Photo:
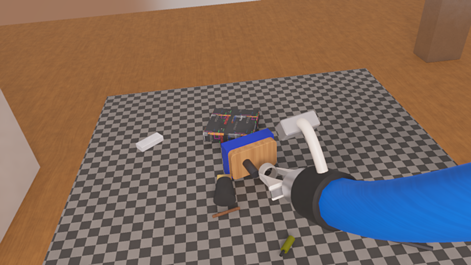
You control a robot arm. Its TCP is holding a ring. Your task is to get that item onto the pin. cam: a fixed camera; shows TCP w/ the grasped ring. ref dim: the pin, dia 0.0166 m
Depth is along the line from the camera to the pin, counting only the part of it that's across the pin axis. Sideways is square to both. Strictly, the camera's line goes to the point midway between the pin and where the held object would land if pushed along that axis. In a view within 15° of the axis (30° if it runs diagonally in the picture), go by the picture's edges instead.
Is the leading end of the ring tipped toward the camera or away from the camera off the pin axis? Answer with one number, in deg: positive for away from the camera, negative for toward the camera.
11.4
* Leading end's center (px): [266, 170]
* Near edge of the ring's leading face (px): [261, 165]
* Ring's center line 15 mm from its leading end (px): [270, 174]
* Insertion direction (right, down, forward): [-0.42, -0.50, 0.75]
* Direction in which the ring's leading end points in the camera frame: [-0.40, -0.31, 0.86]
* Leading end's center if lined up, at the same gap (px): [257, 176]
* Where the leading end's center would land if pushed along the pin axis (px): [264, 168]
